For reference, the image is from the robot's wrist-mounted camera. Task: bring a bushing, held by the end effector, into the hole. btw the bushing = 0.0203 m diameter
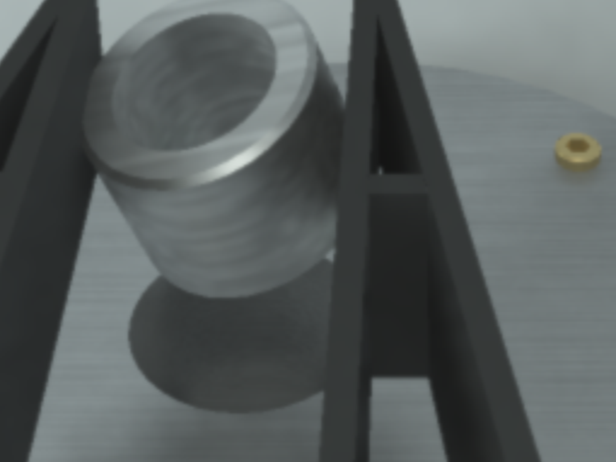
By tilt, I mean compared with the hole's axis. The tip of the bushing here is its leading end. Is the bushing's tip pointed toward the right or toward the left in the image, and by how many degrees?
Toward the right, 16.9°
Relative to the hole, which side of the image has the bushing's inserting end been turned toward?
Right
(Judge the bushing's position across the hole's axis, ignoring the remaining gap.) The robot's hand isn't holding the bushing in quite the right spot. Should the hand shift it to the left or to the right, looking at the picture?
It should shift it to the left.
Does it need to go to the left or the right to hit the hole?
left
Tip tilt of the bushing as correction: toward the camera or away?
As correction, the tip should be tilted 12.0° toward the camera.
